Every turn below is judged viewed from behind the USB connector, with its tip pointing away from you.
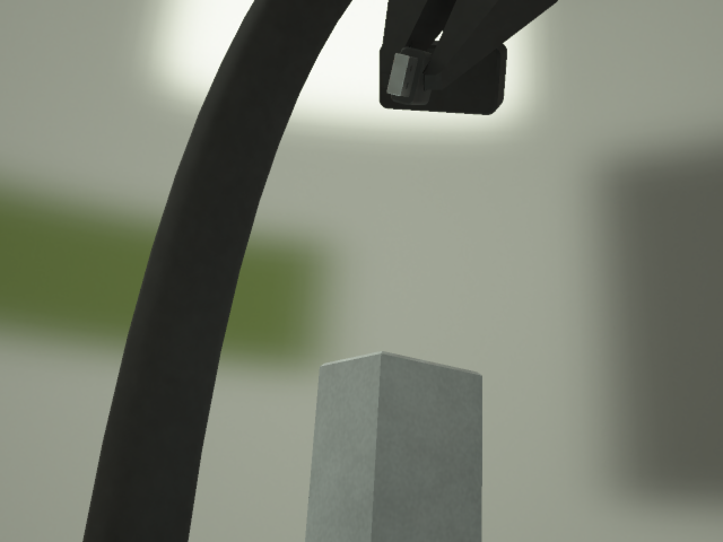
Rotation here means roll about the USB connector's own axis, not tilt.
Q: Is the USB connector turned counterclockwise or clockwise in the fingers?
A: counterclockwise
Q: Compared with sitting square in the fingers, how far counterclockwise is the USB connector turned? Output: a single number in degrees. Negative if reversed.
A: 11
